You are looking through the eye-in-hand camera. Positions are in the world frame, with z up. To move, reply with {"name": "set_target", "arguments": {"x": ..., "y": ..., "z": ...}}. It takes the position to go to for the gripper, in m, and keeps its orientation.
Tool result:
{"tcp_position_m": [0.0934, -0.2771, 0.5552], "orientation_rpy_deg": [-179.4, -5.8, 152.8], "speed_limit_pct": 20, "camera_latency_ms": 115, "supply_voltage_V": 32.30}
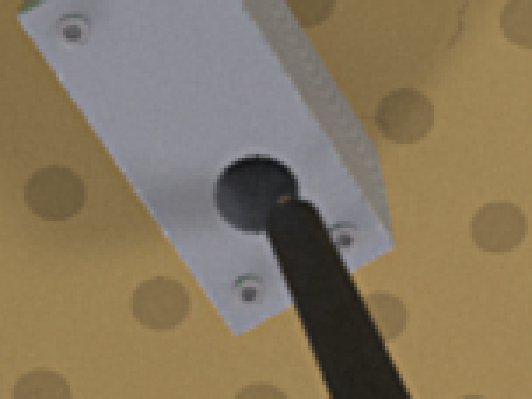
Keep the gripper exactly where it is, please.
{"name": "set_target", "arguments": {"x": 0.0934, "y": -0.2771, "z": 0.5552}}
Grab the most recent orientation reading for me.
[-179.4, -5.8, 152.8]
